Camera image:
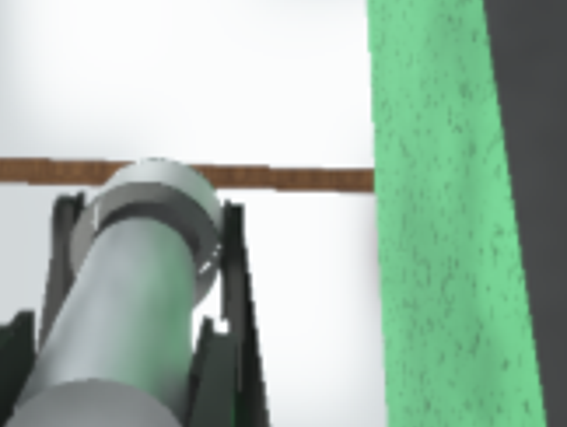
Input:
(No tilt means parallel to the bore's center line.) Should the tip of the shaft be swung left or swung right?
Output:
It should be swung right.
